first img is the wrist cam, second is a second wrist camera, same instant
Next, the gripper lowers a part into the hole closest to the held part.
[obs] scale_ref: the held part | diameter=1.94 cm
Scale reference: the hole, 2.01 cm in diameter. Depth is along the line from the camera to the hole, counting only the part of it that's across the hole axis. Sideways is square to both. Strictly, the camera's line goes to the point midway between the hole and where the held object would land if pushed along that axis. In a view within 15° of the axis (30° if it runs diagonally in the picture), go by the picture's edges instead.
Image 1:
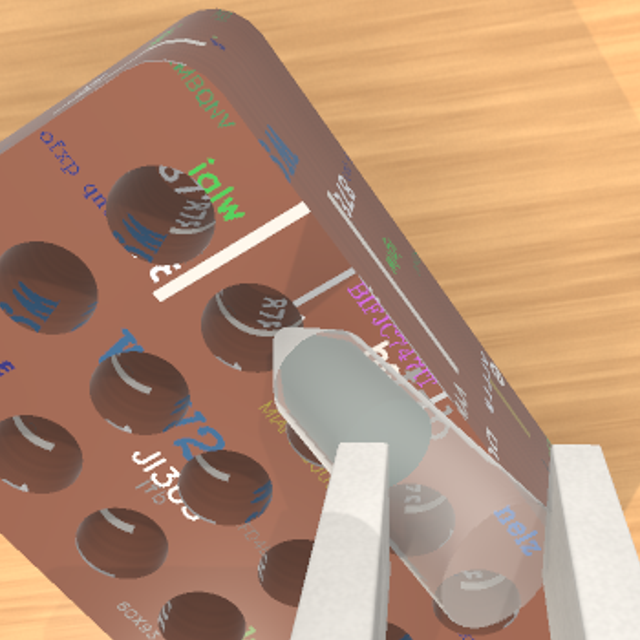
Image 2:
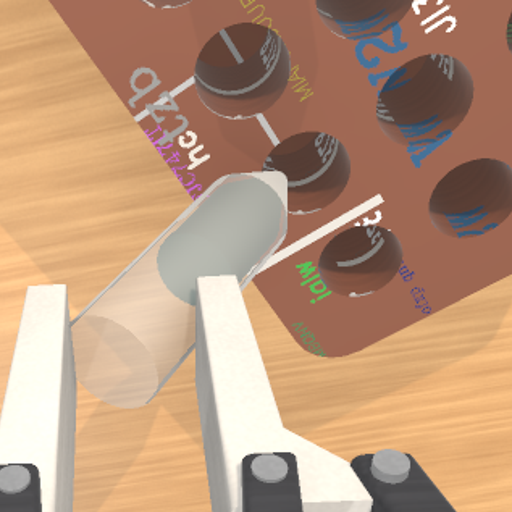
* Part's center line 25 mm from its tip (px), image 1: (343, 399)
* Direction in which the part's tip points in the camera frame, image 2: [0.53, -0.58, 0.62]

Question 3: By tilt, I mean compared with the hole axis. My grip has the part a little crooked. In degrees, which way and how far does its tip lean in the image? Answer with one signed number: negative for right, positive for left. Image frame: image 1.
29°

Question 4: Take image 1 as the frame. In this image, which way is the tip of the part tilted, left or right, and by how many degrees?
Left, 29 degrees
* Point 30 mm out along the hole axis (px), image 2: (331, 240)
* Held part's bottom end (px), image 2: (277, 180)
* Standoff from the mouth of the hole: 3 mm
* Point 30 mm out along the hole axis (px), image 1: (222, 418)

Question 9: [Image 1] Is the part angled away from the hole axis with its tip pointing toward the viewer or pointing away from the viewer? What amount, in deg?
12° away

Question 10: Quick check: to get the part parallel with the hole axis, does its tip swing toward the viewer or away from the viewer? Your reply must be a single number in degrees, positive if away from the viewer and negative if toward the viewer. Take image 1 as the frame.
-12
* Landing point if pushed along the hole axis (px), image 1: (287, 330)
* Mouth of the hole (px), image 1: (252, 328)
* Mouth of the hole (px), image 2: (305, 174)
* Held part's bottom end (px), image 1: (285, 338)
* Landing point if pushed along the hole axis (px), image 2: (275, 174)
